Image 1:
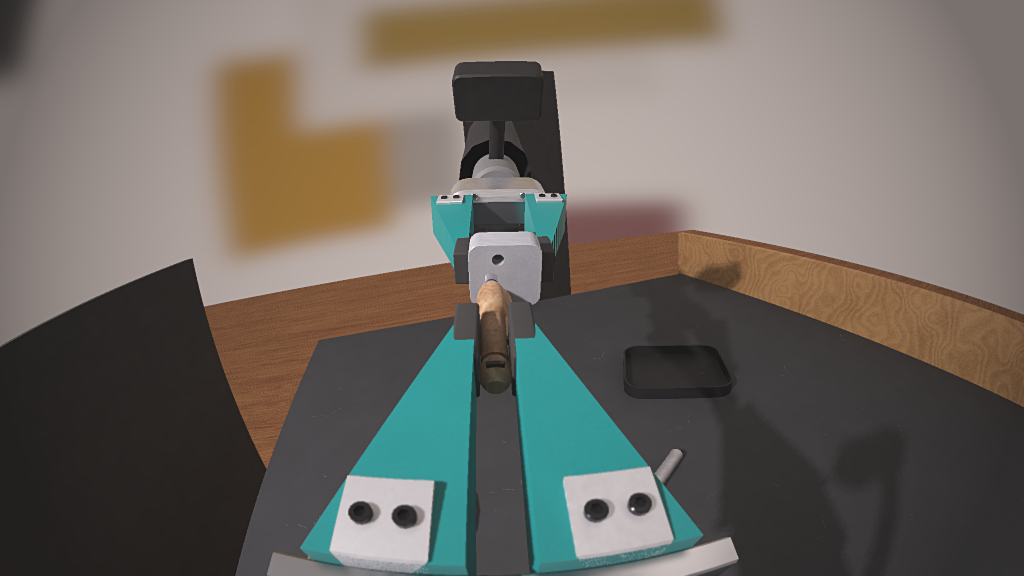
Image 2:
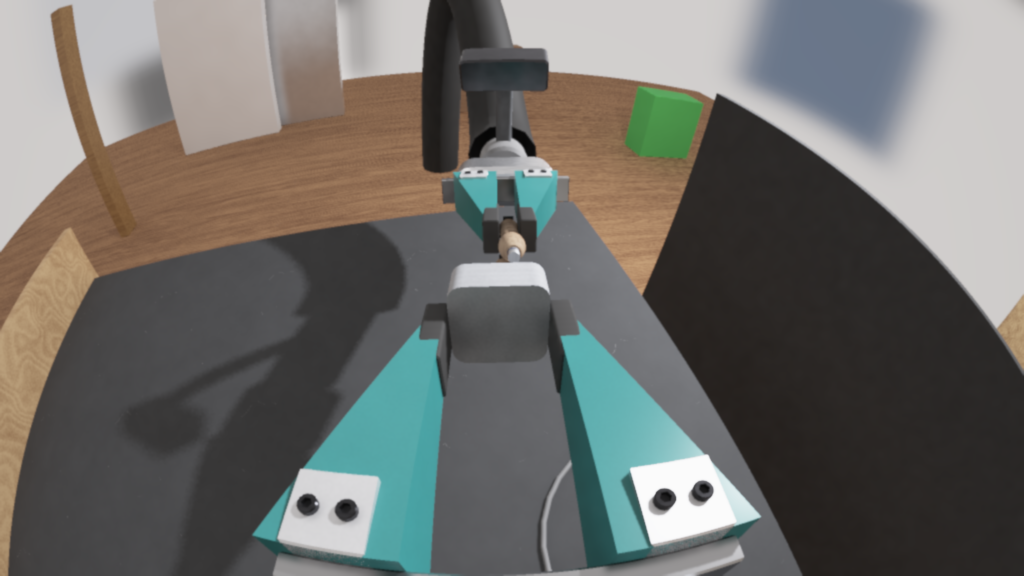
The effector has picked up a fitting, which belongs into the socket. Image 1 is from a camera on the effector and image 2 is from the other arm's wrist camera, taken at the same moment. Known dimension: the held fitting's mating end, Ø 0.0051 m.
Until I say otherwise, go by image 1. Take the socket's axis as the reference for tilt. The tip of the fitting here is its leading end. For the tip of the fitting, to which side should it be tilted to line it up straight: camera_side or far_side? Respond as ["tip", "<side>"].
["tip", "far_side"]

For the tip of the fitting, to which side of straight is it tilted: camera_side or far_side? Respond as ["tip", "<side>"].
["tip", "camera_side"]

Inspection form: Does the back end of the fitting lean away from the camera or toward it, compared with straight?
The back end leans 8° away from the camera.

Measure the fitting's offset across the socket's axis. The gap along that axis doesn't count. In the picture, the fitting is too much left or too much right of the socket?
Too much left
